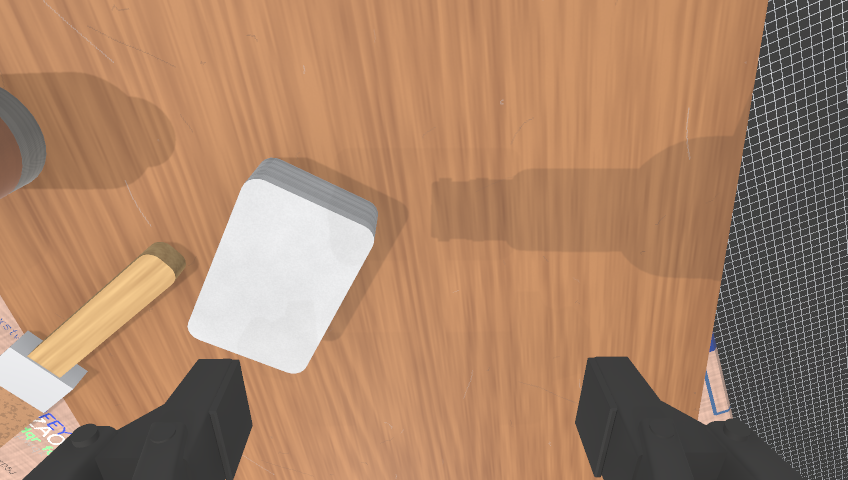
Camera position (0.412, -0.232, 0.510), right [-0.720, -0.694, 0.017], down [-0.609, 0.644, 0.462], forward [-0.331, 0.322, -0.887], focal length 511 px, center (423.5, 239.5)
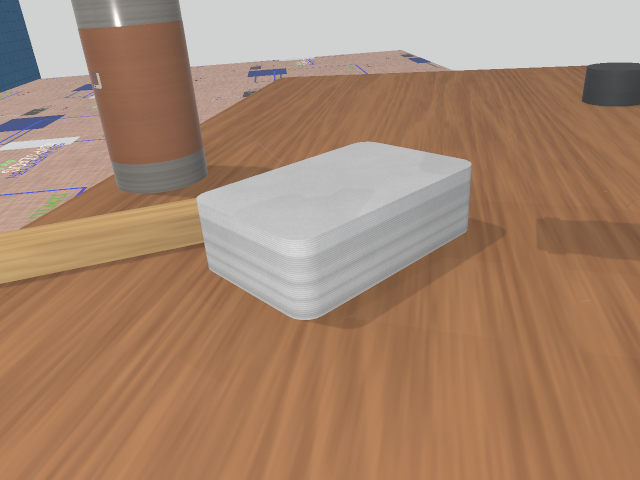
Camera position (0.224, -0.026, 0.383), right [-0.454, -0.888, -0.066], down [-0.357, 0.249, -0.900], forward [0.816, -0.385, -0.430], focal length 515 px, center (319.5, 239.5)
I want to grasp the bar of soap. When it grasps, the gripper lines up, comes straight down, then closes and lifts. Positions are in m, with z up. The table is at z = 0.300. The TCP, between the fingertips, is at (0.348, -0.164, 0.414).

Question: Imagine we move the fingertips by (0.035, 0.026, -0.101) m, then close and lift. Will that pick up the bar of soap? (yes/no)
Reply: yes

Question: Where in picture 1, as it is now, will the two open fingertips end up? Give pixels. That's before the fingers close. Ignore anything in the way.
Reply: (211, 208) and (412, 208)

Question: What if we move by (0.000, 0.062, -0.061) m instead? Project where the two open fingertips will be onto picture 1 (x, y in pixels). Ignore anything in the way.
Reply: (200, 366) and (413, 365)
